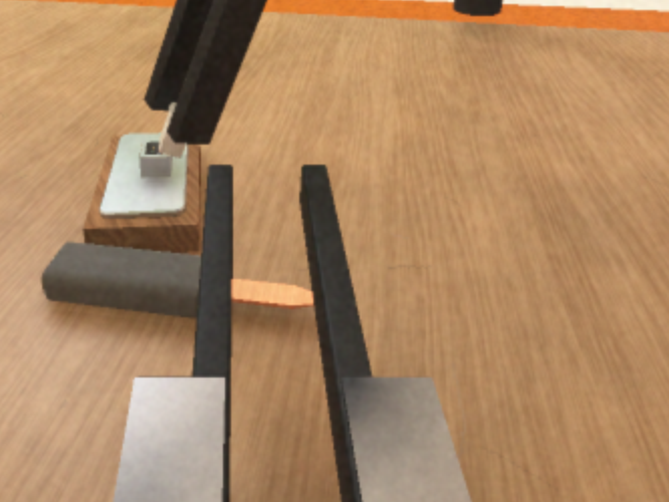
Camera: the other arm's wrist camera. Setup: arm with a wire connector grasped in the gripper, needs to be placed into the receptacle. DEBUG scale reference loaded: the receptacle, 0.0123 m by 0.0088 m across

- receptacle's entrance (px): x=155, y=147
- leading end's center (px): x=170, y=147
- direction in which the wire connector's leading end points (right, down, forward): [-0.35, 0.83, 0.42]
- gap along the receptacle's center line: 21.8 mm
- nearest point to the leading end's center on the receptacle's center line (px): x=151, y=103
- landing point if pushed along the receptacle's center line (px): x=173, y=198

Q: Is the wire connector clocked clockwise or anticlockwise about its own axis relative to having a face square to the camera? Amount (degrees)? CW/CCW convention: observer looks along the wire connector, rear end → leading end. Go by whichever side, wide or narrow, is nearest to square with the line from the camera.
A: Hard to tell from this view: probably between 1 degree anticlockwise and 30 degrees anticlockwise. I'd look again from closer, or from another side.

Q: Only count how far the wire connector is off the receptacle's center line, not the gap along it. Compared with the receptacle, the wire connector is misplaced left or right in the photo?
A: Right

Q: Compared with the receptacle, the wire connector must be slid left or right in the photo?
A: Left

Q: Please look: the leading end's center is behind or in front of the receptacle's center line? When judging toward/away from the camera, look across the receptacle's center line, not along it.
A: in front

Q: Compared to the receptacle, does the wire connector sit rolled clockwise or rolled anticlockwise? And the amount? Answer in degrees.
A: Can't tell exactly from this view: probably between 9 degrees clockwise and 20 degrees anticlockwise. I'd look again from closer, or from another side.

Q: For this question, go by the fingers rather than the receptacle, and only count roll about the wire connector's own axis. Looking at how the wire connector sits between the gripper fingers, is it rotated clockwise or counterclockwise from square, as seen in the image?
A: Clockwise

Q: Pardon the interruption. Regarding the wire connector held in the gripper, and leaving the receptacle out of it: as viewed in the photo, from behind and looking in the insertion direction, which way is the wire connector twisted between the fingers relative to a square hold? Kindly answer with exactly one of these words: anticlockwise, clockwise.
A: clockwise

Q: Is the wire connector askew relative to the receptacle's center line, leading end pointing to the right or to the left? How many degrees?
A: 21 degrees left
